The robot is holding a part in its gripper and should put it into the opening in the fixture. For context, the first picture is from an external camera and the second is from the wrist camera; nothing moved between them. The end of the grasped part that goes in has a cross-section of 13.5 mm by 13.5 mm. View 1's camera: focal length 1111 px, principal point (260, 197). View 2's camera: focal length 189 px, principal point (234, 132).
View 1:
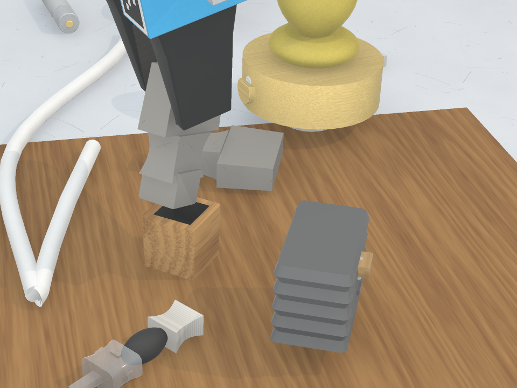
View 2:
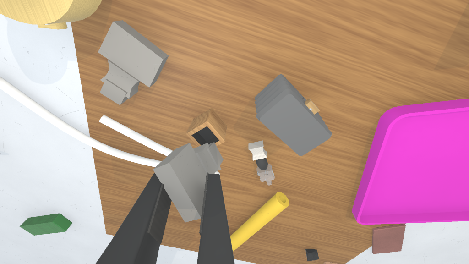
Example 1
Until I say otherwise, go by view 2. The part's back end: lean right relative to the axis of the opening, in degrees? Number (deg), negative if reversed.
-14

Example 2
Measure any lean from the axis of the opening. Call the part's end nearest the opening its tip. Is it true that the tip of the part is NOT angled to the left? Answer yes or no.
yes

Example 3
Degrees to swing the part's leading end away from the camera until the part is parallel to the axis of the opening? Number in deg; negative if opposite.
-13

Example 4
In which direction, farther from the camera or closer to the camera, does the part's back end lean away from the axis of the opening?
Closer

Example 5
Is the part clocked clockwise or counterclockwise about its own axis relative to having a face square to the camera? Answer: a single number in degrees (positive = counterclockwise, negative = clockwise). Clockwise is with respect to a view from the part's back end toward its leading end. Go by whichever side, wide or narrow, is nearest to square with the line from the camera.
-26

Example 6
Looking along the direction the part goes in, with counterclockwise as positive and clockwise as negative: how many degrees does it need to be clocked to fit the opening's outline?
5°

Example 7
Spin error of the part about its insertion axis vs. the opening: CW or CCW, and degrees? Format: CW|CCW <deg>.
CW 5

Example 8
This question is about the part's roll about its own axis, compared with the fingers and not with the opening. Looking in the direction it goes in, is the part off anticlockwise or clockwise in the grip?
anticlockwise

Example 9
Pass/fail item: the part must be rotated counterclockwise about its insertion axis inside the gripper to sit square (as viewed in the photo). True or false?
False

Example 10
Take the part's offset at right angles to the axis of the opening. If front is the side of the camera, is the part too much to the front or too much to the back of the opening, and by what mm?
Too much to the back, 5.9 mm.

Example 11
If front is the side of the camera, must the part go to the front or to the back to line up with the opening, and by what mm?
To the front, 5.9 mm.
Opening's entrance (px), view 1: (181, 210)
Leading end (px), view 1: (167, 201)
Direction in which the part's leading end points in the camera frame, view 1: [-0.18, 0.95, 0.24]
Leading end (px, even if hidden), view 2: (210, 153)
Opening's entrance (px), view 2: (205, 137)
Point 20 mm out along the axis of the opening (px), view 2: (199, 157)
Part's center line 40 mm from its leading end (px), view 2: (182, 188)
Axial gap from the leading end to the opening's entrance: 7.7 mm
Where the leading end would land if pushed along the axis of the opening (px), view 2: (212, 146)
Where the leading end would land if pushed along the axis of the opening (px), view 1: (167, 221)

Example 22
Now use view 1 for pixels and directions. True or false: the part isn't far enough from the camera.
True

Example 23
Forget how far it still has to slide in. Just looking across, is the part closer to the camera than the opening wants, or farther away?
closer
